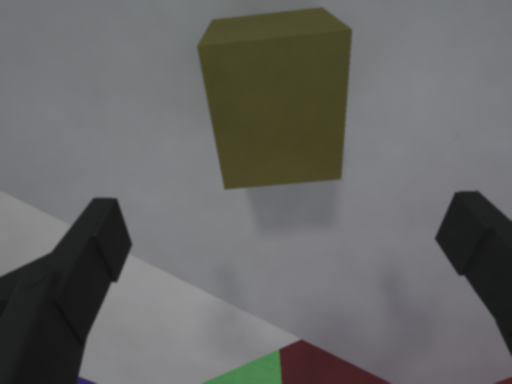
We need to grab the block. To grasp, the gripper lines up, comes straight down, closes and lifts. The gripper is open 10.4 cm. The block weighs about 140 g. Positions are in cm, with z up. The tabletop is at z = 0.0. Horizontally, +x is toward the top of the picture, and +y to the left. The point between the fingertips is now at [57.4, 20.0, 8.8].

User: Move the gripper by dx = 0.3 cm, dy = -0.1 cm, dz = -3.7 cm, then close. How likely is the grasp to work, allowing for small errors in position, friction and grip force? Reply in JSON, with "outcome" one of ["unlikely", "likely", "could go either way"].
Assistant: {"outcome": "could go either way"}

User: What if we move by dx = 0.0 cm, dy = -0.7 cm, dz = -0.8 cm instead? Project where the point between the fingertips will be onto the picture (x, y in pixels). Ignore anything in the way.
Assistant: [302, 204]

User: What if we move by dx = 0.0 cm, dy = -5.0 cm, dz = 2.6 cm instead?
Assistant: [483, 281]
